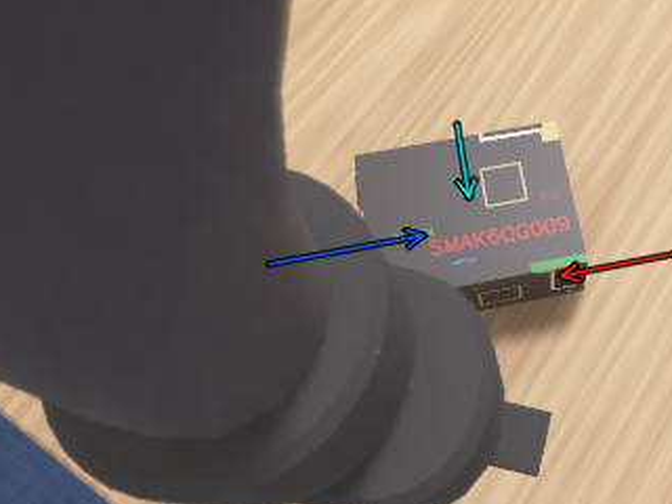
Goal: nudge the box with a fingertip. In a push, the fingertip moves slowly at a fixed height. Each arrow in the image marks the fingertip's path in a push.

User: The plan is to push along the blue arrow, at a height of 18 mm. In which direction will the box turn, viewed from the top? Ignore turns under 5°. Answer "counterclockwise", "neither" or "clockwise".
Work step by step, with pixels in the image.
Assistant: The push goes from (269, 264) to (423, 235).
In the image, it goes mostly right.
The center of mass is at (471, 224).
The push's line passes through the center of mass.
Pushing right, through the center of mass, slides it with almost no turn.
Answer: neither
